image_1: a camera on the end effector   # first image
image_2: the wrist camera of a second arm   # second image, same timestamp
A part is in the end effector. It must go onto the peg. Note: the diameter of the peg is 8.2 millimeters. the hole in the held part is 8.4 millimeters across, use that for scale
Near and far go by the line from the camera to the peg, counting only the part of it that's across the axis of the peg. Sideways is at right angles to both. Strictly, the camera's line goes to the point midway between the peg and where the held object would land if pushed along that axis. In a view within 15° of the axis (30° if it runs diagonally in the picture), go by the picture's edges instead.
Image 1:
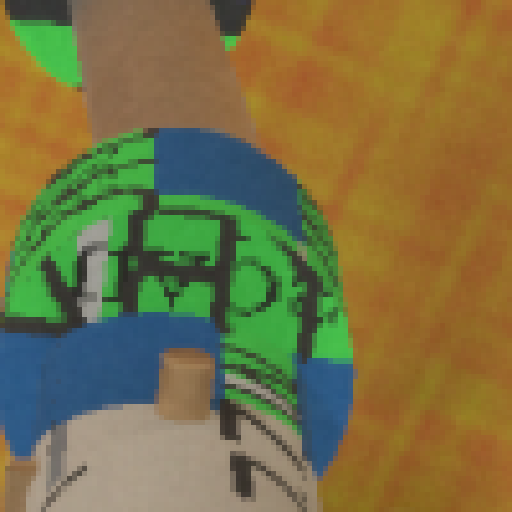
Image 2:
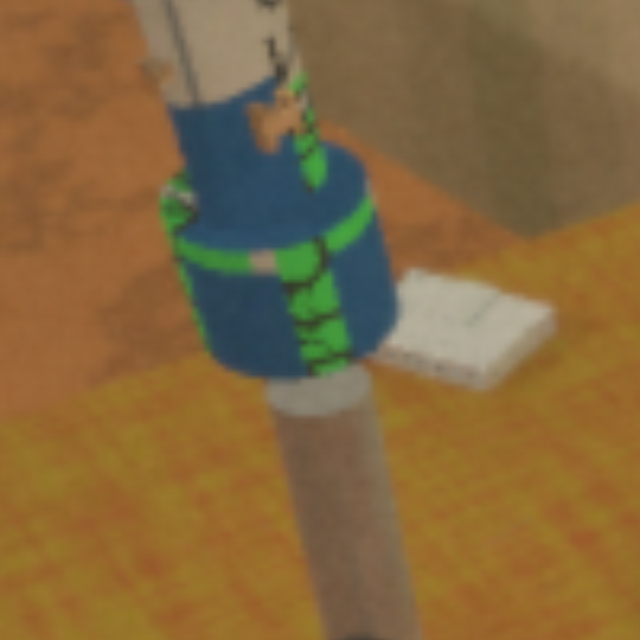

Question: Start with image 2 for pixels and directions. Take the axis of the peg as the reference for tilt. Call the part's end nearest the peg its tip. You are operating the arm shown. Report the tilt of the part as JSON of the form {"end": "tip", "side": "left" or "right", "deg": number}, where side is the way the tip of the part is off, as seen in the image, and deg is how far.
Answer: {"end": "tip", "side": "right", "deg": 3}

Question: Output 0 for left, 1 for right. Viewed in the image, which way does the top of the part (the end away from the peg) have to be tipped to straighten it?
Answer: 1

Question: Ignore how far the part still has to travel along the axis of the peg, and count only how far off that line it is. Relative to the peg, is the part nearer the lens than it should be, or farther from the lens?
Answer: Nearer

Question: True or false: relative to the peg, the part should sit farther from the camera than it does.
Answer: True

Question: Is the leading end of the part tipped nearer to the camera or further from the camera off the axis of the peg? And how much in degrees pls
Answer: Further, 3°

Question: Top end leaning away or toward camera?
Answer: toward
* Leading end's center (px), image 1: (174, 288)
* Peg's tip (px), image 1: (193, 212)
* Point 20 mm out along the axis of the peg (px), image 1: (231, 353)
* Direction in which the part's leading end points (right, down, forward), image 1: [-0.01, -0.43, 0.90]
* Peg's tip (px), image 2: (318, 386)
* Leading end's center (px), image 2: (301, 321)
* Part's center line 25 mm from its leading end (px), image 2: (221, 36)
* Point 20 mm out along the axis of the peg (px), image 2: (269, 166)
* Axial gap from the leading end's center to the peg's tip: 7.4 mm
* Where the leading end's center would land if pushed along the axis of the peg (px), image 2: (319, 400)
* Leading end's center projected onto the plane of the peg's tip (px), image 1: (162, 238)

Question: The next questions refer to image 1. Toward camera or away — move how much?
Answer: 0.9 mm toward the camera.

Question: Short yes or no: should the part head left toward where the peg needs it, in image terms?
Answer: No

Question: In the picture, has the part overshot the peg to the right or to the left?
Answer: It has overshot to the left.
